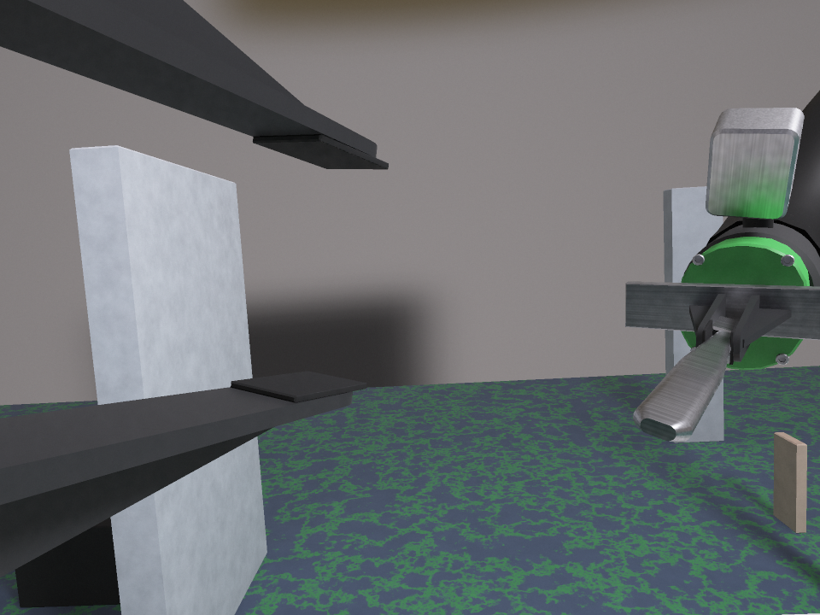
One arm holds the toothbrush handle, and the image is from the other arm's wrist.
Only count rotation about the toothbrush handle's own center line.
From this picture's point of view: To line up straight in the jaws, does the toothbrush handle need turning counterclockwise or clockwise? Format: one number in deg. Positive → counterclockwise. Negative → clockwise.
13
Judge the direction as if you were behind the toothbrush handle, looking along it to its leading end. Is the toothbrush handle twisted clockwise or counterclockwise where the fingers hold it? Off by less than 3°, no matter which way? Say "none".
Counterclockwise
